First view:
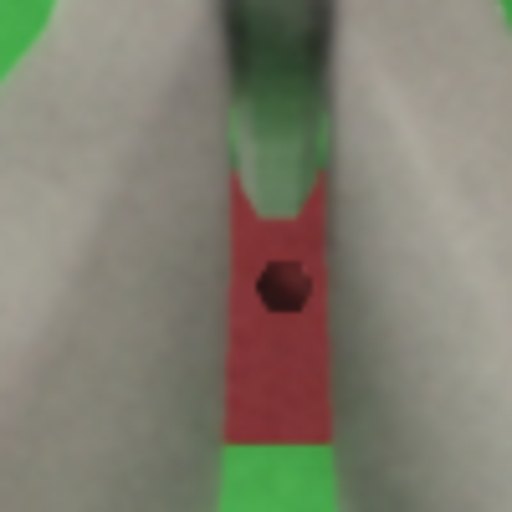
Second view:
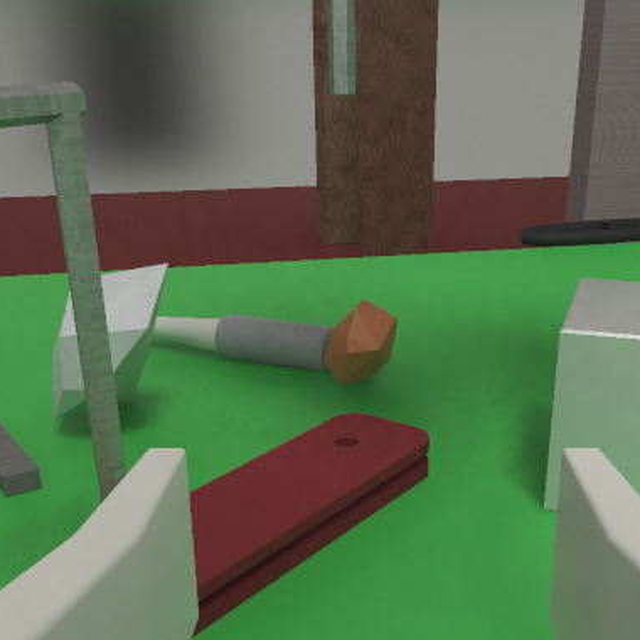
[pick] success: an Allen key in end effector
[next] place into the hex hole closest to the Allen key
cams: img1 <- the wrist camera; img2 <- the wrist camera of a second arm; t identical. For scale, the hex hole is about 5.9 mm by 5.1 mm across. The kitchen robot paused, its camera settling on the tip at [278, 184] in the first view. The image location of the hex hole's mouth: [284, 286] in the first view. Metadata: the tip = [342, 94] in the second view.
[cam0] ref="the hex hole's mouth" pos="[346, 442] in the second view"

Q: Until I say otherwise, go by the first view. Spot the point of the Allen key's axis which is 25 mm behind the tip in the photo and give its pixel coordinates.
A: [278, 120]
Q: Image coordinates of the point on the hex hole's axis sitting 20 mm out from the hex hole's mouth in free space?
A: [284, 263]
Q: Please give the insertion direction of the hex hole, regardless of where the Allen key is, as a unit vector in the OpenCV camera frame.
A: [0.00, 0.26, 0.96]
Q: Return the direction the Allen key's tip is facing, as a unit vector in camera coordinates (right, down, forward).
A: [0.00, 0.26, 0.96]
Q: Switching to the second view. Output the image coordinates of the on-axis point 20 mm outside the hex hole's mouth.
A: [345, 357]
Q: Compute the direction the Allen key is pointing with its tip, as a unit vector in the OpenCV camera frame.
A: [0.00, 0.89, 0.45]
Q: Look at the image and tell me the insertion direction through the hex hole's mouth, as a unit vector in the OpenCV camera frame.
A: [0.00, 0.89, 0.45]
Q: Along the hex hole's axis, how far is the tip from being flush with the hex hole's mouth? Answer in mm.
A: 72.9 mm
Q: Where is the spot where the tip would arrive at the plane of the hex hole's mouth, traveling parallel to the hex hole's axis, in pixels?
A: [346, 443]
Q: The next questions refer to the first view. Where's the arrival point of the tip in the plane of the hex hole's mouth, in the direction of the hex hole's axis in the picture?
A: [278, 293]
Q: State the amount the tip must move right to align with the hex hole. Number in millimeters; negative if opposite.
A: 0.6
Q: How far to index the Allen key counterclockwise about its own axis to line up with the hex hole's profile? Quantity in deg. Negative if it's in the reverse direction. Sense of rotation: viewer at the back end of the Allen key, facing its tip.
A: 0
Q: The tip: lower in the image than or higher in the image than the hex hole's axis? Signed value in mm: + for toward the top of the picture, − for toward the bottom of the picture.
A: -0.6
